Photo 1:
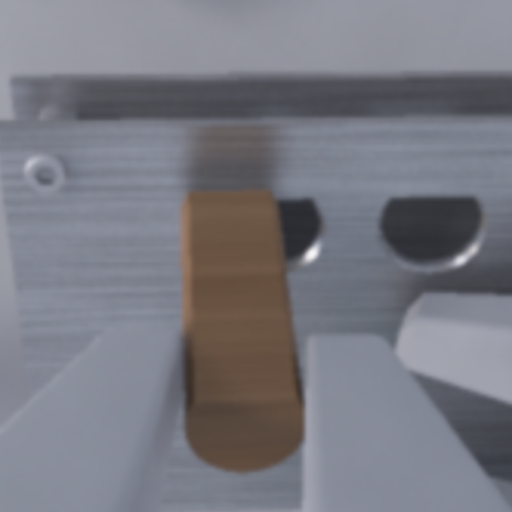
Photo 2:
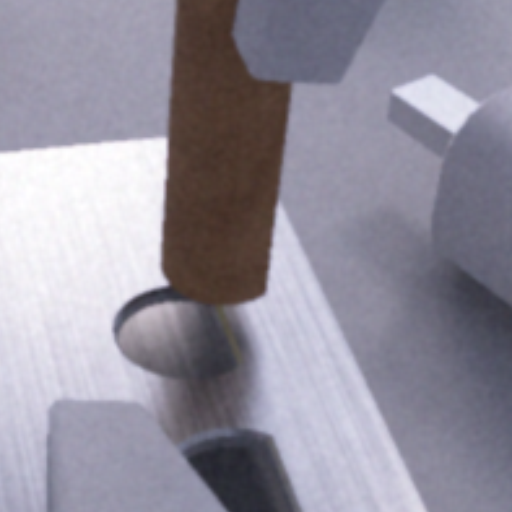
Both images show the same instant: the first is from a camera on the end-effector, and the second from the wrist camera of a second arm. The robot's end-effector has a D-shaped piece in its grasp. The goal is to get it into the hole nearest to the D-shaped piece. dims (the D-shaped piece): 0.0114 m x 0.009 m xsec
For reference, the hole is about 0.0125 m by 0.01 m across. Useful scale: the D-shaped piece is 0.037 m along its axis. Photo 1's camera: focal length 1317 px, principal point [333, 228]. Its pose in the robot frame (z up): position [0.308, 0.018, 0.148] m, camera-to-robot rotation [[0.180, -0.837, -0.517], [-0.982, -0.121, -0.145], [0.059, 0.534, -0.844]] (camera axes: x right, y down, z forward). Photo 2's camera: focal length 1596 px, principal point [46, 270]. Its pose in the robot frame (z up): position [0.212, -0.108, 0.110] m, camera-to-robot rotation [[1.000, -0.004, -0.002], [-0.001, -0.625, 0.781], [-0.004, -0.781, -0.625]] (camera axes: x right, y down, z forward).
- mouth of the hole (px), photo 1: [269, 229]
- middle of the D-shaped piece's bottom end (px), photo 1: [229, 214]
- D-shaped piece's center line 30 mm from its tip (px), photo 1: [242, 377]
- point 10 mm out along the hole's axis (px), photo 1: [271, 275]
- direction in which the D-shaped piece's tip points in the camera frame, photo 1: [-0.11, -0.54, 0.84]
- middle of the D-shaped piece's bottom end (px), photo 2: [220, 264]
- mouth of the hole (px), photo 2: [184, 330]
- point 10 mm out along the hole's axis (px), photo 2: [190, 244]
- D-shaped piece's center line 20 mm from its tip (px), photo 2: [237, 87]
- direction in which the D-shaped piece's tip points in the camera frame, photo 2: [0.00, 0.75, 0.66]
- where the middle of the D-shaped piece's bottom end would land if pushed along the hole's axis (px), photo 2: [217, 293]
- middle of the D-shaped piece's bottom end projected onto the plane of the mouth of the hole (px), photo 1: [229, 199]

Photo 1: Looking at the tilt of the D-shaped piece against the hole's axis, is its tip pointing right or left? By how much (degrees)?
left, 2.8°

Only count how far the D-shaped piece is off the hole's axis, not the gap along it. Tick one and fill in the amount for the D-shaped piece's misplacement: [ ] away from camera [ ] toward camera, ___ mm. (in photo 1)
Toward camera, 4.3 mm

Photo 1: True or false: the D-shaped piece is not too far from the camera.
True

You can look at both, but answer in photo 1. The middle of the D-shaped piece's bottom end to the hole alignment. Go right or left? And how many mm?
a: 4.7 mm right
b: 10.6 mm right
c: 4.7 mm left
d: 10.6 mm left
a

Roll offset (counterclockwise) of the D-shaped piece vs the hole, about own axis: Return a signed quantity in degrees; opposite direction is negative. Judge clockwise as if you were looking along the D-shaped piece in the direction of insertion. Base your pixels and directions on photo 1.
-0.8
